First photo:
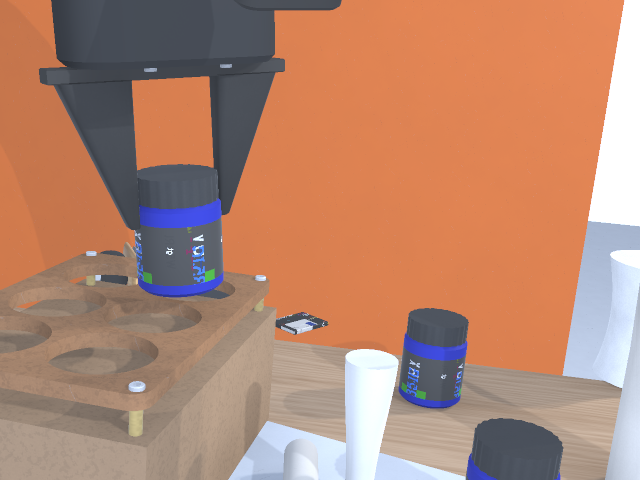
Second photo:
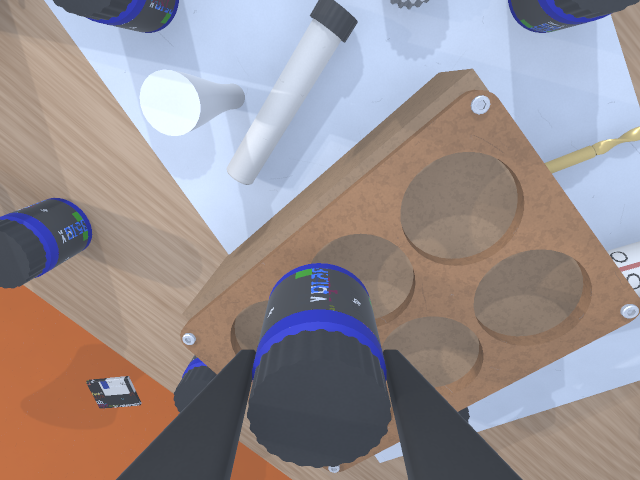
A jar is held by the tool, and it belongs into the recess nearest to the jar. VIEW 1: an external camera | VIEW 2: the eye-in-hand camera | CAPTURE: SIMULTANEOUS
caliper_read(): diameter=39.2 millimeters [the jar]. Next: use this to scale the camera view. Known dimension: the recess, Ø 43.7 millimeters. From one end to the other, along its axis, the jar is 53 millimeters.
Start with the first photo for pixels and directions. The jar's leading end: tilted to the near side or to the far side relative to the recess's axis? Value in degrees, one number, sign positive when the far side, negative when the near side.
3
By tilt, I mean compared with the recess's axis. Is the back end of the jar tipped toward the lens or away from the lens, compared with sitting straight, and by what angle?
Toward the lens, 3°
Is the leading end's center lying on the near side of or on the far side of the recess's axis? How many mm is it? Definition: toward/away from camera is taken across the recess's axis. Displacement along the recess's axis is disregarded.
10.3 mm to the far side
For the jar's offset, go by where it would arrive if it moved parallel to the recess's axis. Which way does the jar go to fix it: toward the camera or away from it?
Toward the camera, 10.3 mm.
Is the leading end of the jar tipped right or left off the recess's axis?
Right
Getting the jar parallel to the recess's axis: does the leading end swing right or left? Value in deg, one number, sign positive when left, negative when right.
5
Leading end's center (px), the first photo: [181, 283]
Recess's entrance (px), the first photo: [153, 315]
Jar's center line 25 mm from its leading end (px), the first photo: [178, 232]
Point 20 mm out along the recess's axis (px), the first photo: [154, 273]
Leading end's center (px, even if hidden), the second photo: [319, 306]
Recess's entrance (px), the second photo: [360, 283]
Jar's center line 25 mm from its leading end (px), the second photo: [319, 348]
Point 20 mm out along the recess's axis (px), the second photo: [360, 310]
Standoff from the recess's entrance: 12.3 mm
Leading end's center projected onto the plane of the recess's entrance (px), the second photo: [322, 290]
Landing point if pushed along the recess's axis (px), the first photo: [180, 308]
